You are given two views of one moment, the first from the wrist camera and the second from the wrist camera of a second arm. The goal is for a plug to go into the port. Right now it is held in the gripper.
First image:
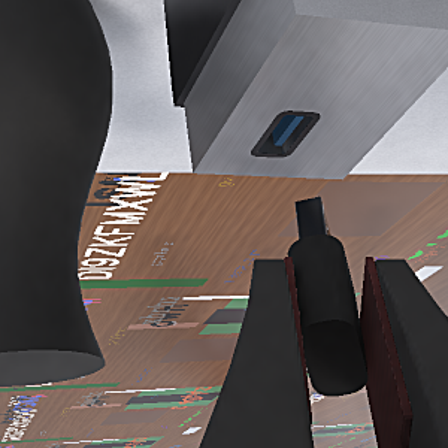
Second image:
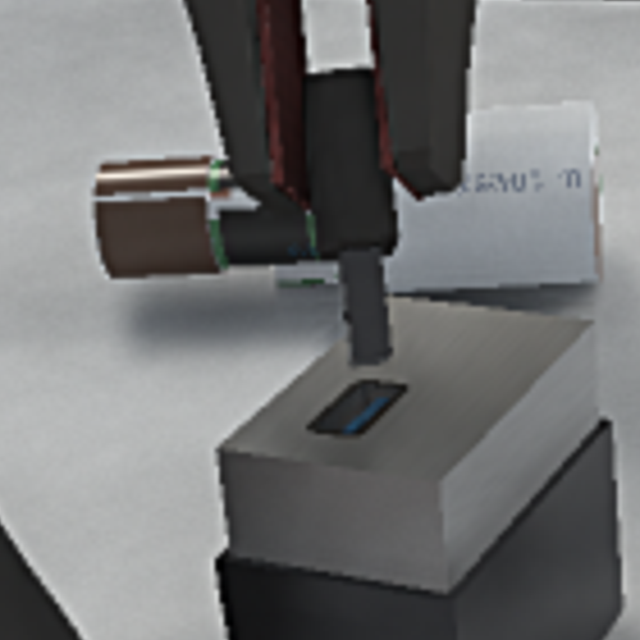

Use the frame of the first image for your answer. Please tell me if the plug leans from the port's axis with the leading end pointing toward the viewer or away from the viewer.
Away

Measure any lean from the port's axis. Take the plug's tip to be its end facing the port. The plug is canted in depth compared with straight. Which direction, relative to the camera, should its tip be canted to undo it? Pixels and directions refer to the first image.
Toward the camera

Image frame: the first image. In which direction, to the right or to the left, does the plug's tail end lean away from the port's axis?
Left

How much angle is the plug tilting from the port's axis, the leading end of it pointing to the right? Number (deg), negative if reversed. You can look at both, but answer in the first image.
2

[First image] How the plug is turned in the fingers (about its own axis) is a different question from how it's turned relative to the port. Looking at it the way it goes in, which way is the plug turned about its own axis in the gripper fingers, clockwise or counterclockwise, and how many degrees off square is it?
15° counterclockwise

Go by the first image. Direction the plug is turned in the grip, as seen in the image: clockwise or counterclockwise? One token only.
counterclockwise

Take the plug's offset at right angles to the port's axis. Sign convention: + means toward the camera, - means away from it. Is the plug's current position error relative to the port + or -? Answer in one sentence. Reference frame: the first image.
The error is -.

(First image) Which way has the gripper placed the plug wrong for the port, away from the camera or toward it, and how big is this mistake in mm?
Away from the camera, 12.6 mm.

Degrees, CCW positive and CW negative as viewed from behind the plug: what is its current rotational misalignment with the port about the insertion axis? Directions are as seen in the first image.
32°

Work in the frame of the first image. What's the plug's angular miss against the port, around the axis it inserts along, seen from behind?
32 degrees counterclockwise

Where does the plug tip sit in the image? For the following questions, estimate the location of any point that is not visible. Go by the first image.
[314, 225]

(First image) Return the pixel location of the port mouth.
[284, 135]

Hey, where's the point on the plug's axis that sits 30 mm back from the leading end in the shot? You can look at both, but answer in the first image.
[333, 356]

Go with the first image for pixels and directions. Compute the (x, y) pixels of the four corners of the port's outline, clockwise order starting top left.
[284, 114], [314, 116], [284, 154], [256, 152]

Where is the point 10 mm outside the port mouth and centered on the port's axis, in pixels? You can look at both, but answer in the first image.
[294, 189]

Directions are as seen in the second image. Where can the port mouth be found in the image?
[358, 407]

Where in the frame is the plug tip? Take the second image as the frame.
[370, 362]

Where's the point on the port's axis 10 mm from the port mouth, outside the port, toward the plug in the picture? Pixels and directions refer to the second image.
[351, 329]

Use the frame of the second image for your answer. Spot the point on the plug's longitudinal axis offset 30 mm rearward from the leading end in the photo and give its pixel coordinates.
[339, 88]

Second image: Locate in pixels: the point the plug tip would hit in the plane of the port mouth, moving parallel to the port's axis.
[378, 453]

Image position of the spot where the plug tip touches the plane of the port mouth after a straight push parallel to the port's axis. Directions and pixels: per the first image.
[303, 165]

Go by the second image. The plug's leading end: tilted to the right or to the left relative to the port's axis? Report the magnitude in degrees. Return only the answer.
Right, 1°

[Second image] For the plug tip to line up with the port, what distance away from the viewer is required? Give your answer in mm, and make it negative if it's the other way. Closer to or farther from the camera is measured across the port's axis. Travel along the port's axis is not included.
12.6

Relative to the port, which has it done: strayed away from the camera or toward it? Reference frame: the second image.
toward
